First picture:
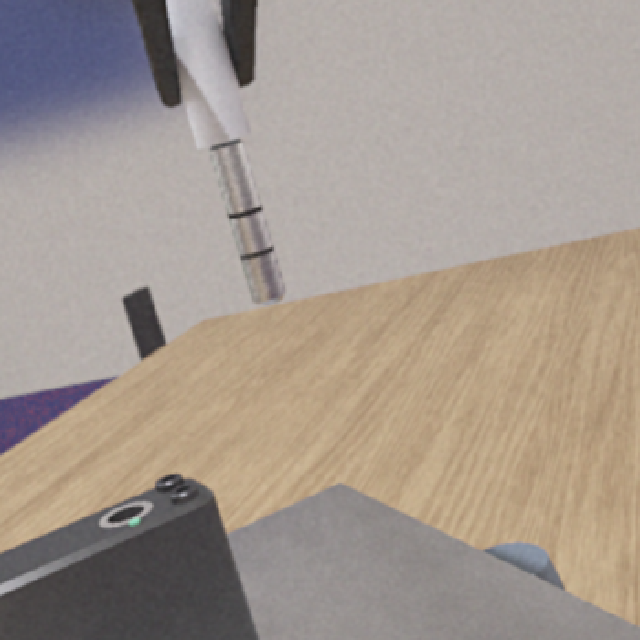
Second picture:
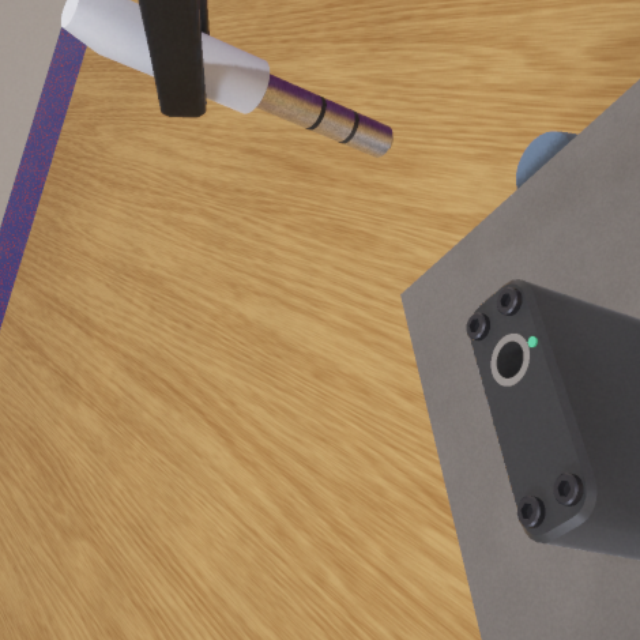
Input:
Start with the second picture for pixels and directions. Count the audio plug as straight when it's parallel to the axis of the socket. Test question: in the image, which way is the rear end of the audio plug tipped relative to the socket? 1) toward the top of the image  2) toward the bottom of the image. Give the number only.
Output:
1

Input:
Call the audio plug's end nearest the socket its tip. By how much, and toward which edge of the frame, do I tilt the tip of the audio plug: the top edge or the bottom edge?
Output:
2° toward the top edge

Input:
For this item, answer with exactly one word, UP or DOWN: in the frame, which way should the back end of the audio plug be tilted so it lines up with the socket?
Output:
DOWN

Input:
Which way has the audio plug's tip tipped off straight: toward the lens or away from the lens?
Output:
Away from the lens, by 2°.

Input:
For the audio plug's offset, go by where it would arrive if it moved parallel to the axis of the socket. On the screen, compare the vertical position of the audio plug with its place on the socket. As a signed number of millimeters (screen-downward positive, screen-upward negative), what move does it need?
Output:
+30.9 mm

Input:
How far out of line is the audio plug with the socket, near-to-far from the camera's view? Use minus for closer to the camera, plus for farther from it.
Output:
+18.8 mm

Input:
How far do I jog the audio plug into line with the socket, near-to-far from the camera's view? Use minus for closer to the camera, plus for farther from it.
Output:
-18.8 mm
